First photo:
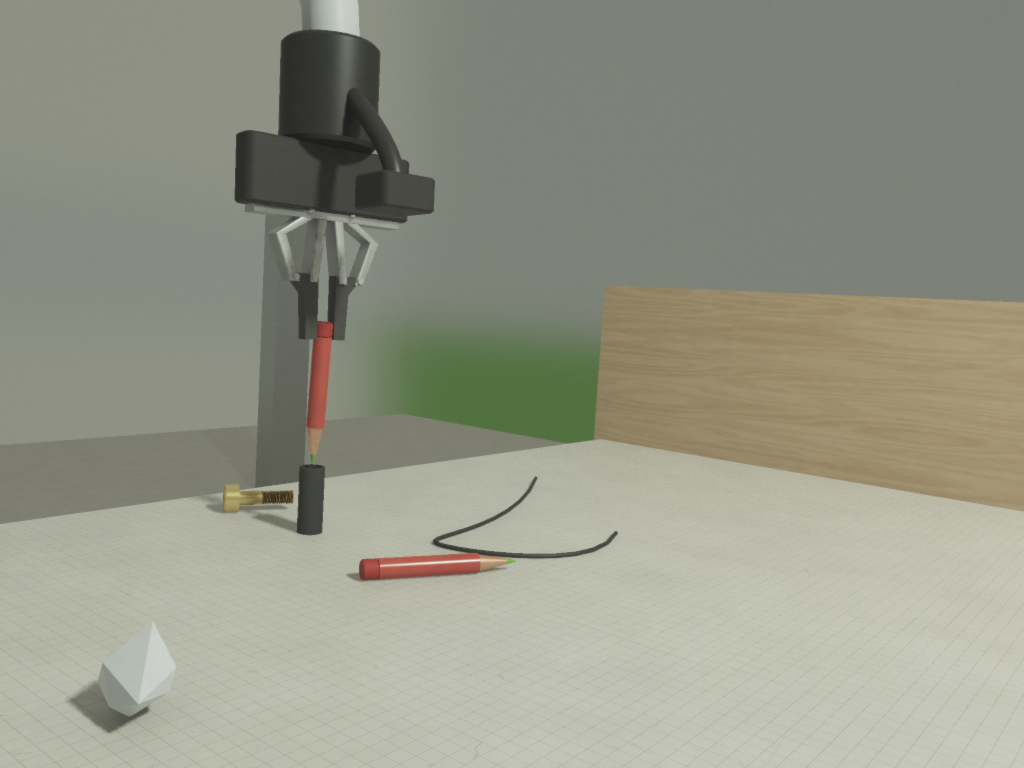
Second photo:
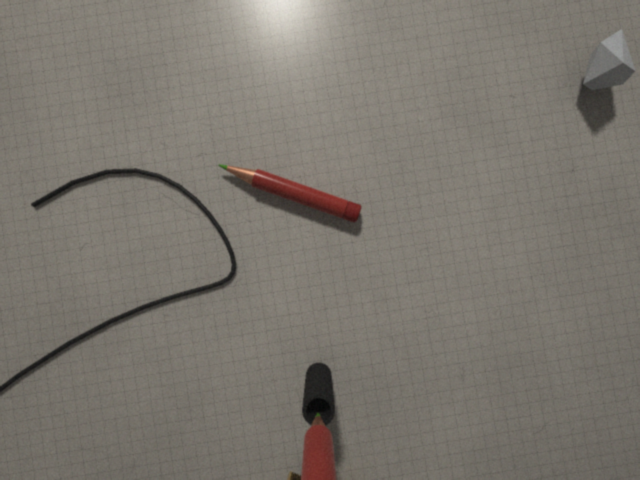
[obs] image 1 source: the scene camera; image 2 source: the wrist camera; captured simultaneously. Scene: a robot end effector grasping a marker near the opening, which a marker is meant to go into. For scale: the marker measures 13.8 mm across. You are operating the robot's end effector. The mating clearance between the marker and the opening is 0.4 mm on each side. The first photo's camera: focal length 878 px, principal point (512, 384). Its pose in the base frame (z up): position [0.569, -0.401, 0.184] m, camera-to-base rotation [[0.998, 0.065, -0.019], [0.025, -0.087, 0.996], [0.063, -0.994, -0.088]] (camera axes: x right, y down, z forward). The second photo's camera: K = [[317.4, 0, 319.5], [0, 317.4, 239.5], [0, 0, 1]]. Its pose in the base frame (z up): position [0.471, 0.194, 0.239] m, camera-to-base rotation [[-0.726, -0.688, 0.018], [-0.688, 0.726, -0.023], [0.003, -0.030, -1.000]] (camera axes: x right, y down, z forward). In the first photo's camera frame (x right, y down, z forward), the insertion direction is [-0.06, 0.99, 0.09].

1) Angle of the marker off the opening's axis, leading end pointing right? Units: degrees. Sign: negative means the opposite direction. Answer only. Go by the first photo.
-2

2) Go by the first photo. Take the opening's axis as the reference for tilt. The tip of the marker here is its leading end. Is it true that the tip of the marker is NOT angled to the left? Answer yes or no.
no

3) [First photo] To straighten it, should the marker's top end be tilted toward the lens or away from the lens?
Away from the lens, 5 degrees.

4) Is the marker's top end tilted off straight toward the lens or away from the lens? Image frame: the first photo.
Toward the lens, 5 degrees.

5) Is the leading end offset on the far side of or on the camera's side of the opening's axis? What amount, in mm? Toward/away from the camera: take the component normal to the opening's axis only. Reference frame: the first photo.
Far side, 0.8 mm
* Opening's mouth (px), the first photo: (312, 466)
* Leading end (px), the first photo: (312, 462)
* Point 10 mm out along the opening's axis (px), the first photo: (312, 453)
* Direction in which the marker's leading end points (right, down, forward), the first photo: [-0.11, 0.98, 0.16]
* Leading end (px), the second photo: (318, 414)
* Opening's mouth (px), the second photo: (318, 410)
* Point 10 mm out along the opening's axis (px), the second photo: (318, 419)
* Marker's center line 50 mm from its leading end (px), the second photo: (318, 466)
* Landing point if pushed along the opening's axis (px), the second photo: (318, 412)
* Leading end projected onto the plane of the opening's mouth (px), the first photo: (312, 466)

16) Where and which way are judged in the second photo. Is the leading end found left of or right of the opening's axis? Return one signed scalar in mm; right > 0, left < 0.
-0.3
